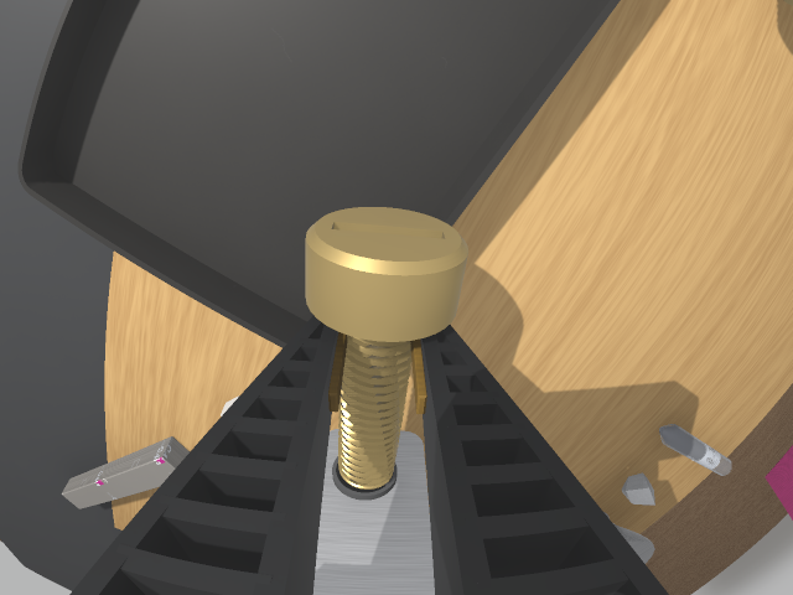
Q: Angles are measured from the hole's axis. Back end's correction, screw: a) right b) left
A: b

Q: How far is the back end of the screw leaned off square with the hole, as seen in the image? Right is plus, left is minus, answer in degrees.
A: 2°

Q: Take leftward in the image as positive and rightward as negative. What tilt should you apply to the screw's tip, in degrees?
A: -2°
